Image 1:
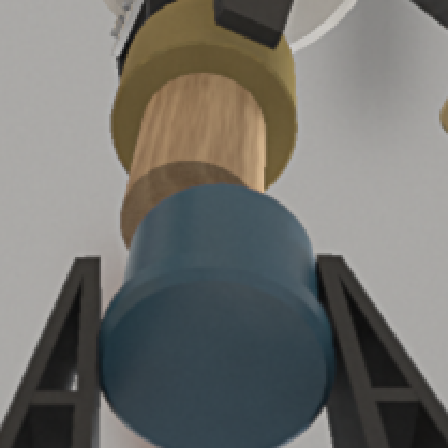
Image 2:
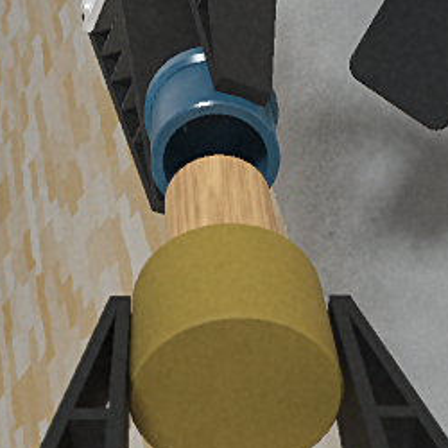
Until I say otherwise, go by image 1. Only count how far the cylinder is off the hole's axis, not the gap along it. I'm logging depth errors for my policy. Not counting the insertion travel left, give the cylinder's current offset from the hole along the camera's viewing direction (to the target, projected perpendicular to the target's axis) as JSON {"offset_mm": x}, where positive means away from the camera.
{"offset_mm": -2}
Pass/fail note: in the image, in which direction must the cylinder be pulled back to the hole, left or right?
Right
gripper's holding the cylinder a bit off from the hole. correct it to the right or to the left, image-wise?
to the right
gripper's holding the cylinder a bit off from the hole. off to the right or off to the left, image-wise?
to the left
